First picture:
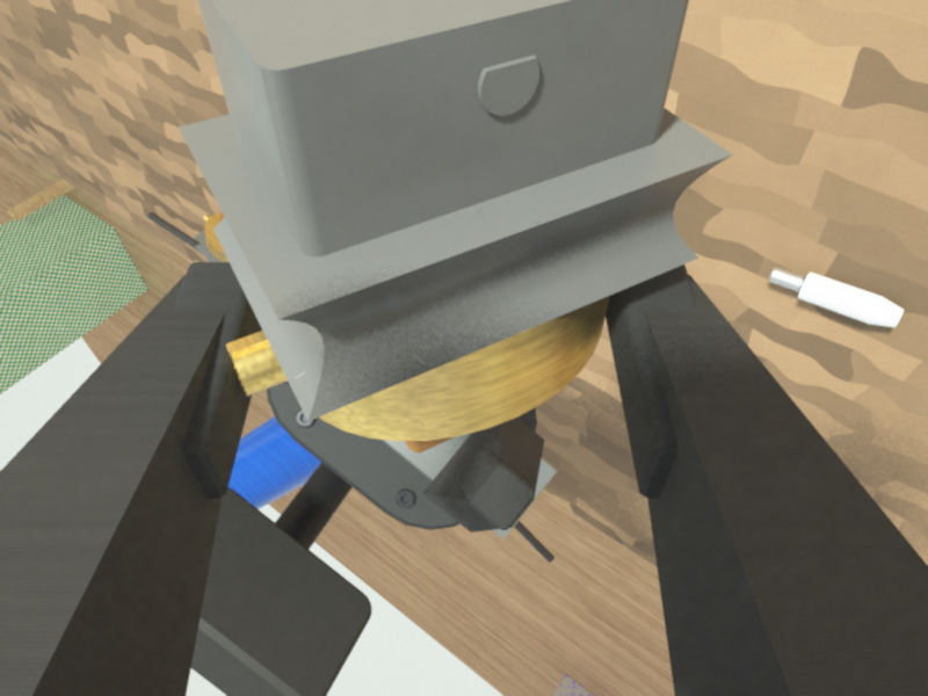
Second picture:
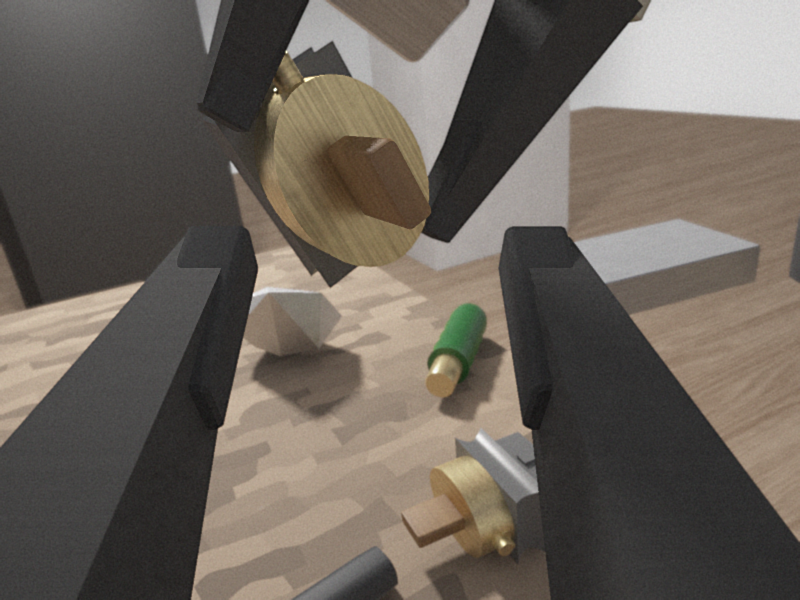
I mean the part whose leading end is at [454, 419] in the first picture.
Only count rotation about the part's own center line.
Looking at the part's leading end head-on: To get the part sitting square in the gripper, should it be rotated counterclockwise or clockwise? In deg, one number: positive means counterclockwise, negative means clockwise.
+29
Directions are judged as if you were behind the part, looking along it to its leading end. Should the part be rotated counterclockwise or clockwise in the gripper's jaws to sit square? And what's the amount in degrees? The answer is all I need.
29° clockwise
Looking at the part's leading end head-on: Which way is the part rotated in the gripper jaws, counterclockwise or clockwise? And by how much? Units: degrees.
29° clockwise
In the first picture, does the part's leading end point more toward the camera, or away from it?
Away
